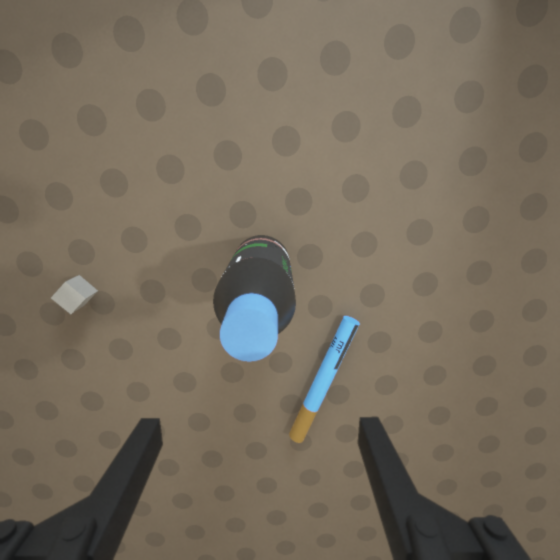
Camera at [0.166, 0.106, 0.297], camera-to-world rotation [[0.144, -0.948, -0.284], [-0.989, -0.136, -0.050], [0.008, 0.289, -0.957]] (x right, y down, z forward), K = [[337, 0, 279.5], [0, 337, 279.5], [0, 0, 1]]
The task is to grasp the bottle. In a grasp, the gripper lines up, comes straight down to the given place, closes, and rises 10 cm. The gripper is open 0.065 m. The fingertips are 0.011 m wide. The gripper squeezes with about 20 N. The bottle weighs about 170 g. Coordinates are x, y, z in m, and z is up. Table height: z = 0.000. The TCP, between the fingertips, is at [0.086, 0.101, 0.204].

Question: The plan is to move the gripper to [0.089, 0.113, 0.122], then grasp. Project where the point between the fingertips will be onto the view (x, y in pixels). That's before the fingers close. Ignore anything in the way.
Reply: [245, 319]

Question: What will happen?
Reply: It's held firmly, and lifts cleanly.
